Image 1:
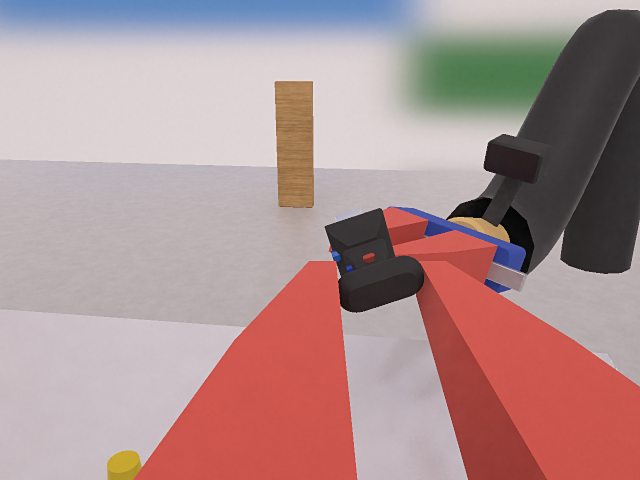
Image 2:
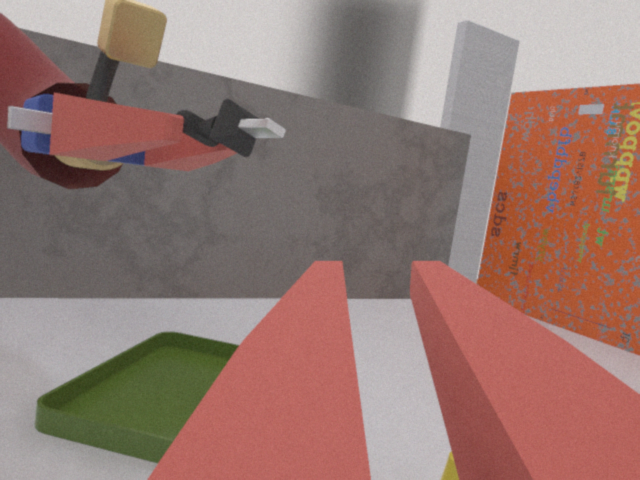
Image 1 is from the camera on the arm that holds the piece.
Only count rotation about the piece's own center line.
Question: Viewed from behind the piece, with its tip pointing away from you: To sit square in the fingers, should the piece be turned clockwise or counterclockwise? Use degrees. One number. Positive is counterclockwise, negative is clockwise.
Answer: -17
